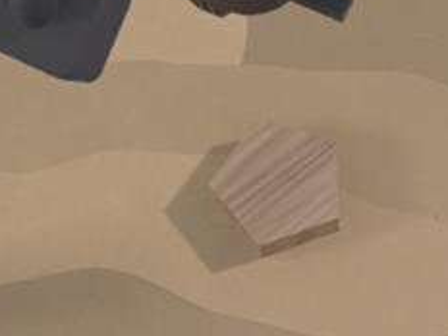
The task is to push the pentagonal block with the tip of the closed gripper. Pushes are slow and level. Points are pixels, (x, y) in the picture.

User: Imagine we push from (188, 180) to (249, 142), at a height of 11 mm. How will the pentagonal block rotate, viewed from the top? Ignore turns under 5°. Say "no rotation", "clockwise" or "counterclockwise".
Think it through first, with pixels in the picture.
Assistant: In the picture, it goes mostly right.
The center of mass is at (280, 187).
The push's line passes above the center of mass.
Pushing right, above the center of mass, turns it clockwise.
Answer: clockwise
